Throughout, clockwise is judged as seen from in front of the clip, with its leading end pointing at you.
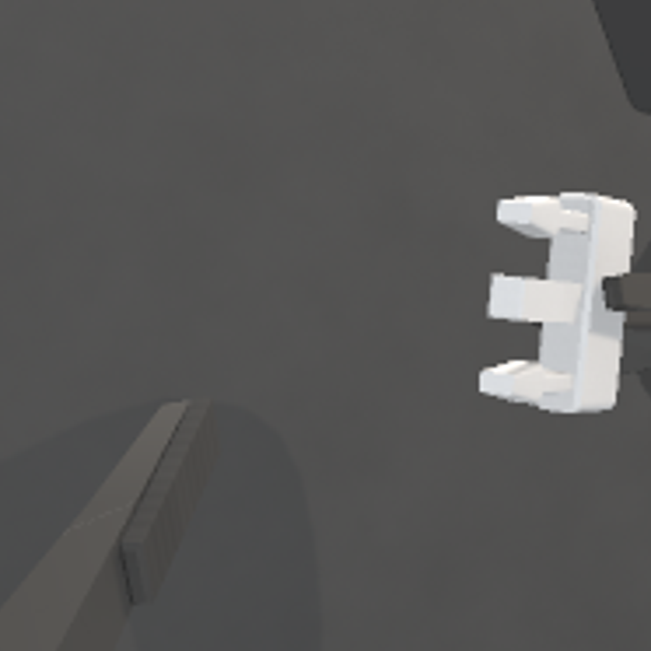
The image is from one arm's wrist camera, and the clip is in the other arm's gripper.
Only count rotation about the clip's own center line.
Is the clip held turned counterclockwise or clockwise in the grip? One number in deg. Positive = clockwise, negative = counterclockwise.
16
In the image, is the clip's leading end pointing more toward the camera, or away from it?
toward
